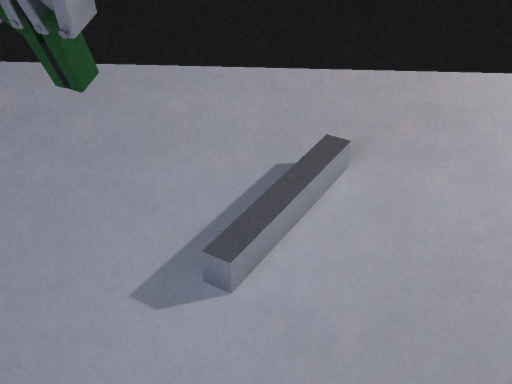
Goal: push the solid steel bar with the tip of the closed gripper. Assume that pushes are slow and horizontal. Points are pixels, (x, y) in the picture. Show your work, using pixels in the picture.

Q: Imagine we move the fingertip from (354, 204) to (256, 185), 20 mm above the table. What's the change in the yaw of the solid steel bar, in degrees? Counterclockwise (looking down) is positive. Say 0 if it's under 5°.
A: Center of mass: (285, 203)
Looking along the push, its line passes 10 mm right of the center of mass.
Pushing on the right turns it counterclockwise.
Answer: 19
